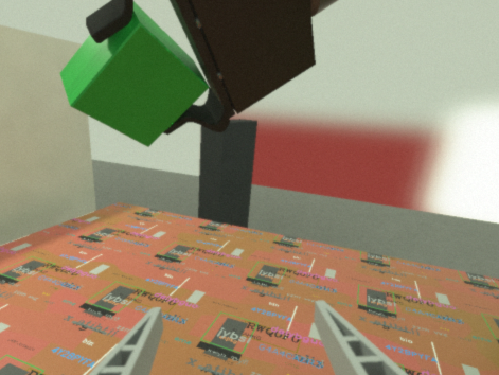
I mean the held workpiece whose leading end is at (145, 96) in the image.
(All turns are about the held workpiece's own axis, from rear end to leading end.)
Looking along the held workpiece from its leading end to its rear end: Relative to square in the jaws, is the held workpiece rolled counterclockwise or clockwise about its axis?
counterclockwise
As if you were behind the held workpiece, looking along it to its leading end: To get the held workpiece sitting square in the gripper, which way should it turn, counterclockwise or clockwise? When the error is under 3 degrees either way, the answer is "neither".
counterclockwise
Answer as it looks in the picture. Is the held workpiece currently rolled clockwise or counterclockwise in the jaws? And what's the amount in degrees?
17 degrees counterclockwise
